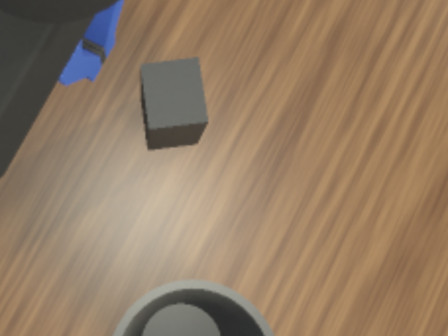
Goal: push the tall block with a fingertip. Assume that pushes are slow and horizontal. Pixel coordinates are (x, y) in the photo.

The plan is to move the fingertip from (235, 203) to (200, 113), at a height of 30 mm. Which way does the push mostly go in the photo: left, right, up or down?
up

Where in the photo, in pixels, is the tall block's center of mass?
(171, 107)

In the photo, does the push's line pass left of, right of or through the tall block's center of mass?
Right of it

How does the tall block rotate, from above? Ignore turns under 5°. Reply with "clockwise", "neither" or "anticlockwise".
anticlockwise
